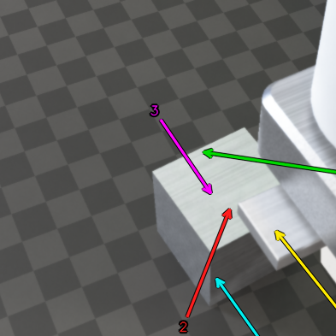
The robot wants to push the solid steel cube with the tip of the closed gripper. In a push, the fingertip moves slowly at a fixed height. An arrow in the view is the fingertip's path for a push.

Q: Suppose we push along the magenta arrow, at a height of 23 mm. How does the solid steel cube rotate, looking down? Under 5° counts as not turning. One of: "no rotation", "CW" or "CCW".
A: no rotation
